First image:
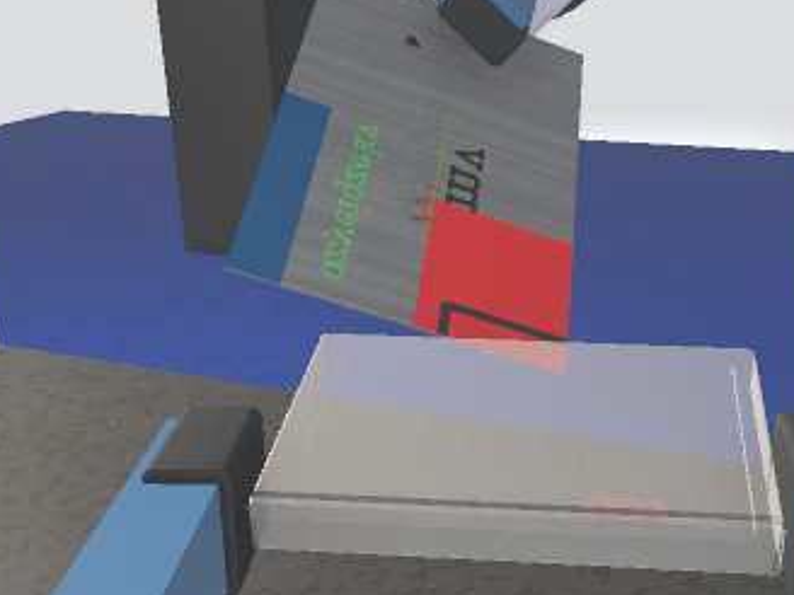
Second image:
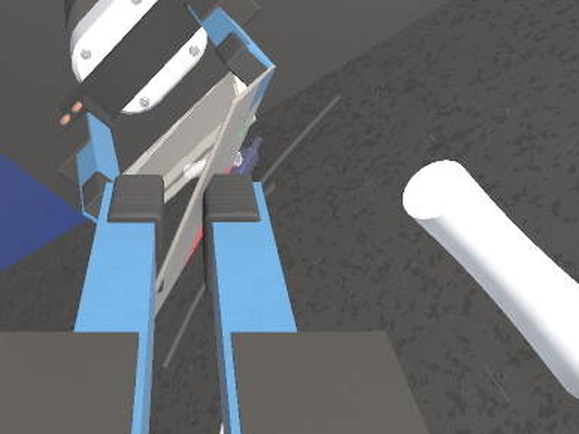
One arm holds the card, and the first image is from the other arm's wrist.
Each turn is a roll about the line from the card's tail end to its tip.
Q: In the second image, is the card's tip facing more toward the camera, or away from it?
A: away

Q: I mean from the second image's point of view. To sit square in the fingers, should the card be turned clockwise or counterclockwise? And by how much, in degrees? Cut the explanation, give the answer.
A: counterclockwise, 23 degrees

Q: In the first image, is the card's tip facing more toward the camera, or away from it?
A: toward
